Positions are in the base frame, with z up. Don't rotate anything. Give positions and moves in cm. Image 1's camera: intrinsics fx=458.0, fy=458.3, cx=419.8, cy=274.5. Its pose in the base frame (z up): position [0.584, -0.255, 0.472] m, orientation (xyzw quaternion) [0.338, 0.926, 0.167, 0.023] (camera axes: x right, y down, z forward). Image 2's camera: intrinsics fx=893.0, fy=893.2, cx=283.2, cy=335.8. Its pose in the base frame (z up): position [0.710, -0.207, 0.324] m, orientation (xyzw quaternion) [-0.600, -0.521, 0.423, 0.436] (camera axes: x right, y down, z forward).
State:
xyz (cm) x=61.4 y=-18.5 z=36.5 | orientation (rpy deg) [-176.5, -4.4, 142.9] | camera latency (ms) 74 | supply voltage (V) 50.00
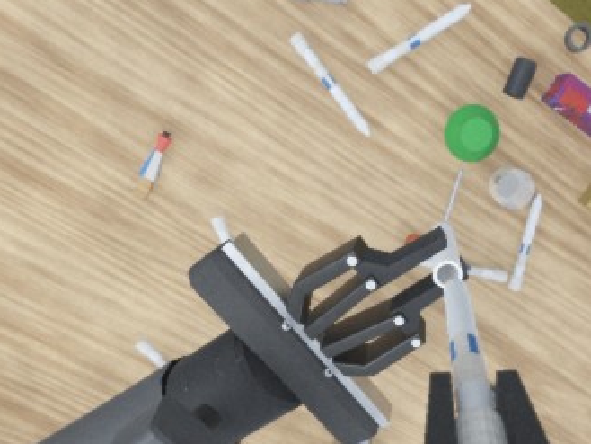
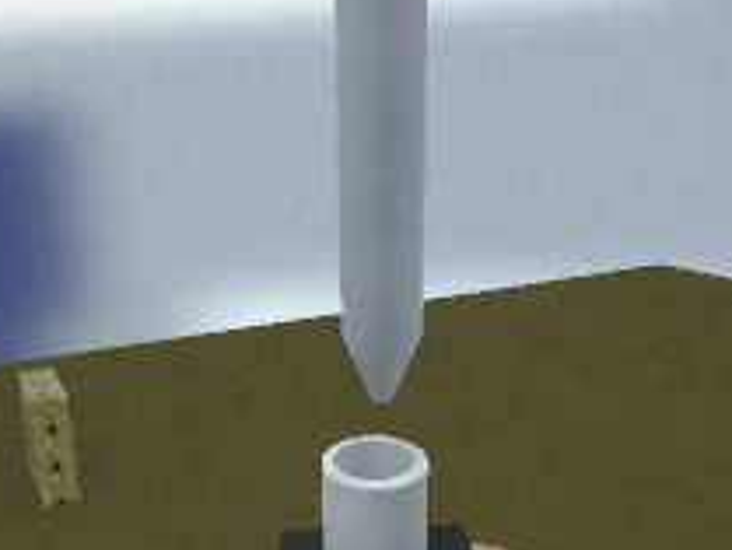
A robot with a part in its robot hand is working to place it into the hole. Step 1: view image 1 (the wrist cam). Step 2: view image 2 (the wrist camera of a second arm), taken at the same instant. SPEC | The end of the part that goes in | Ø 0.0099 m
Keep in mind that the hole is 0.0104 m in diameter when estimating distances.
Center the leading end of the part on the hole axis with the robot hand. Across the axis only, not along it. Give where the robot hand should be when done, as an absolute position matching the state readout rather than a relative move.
x=61.6 y=-18.6 z=36.5
